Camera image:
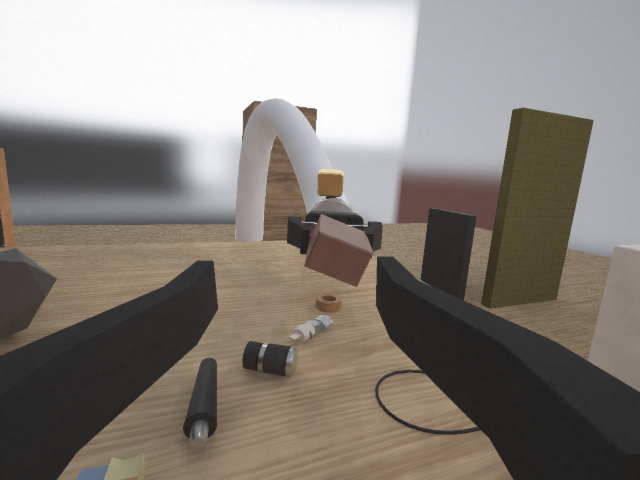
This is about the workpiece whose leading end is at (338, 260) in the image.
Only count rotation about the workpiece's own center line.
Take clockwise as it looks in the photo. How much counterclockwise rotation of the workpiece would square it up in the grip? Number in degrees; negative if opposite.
19

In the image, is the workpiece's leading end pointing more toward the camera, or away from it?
Toward
